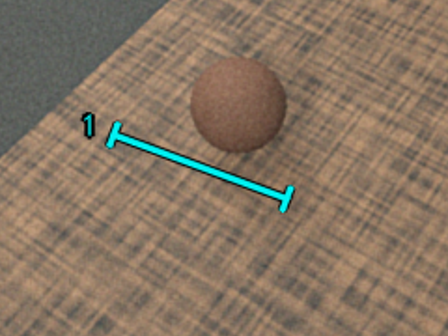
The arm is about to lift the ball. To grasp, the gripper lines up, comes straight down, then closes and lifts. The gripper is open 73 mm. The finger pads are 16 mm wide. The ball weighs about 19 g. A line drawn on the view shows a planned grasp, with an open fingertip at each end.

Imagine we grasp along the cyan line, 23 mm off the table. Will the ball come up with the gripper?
No.
